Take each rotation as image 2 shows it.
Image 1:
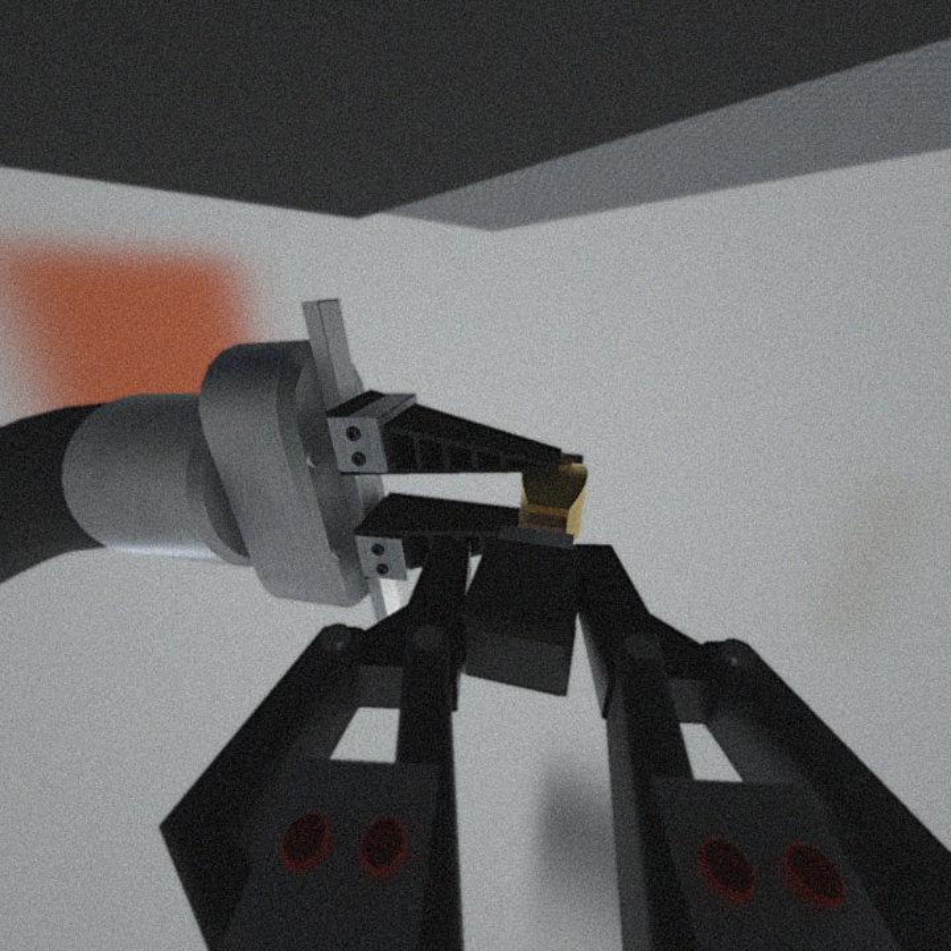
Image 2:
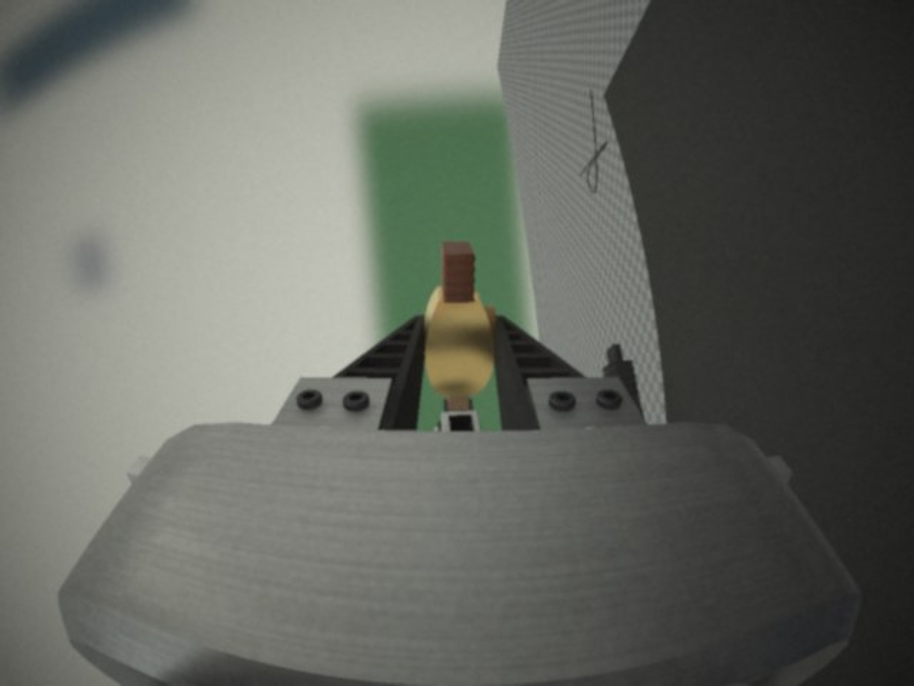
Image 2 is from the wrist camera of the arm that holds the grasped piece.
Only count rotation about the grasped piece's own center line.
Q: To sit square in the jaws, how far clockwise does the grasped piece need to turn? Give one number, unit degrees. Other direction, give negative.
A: 4.8
